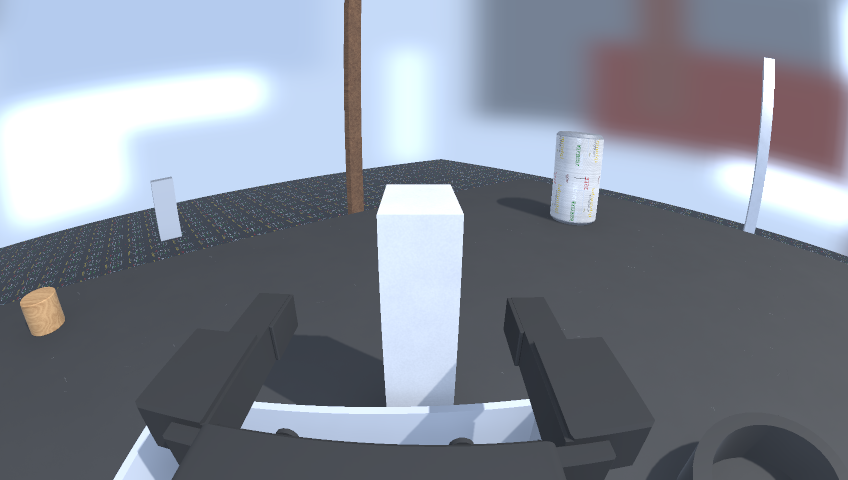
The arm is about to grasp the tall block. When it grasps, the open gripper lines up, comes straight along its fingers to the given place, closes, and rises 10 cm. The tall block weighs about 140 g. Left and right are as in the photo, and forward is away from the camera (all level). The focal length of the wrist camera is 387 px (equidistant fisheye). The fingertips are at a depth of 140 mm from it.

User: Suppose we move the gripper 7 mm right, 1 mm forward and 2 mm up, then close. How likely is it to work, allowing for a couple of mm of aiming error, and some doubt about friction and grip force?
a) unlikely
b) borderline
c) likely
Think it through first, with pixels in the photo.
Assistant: Open fingertips: (313, 305) and (523, 307)
Their height above the table: 77 mm
Way in: clear.
The fingers overlap it by 5 mm from their tips.
Width at the pads: 27 mm
Once gripped, the pads press on it head-on.
Weight: about 140 g
Center of mass: (419, 324)
The pads can hold that.
Answer: c

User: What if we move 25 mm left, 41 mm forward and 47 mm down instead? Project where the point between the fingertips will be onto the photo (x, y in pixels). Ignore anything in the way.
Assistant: (358, 350)

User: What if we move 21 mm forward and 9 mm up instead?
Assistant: (401, 267)
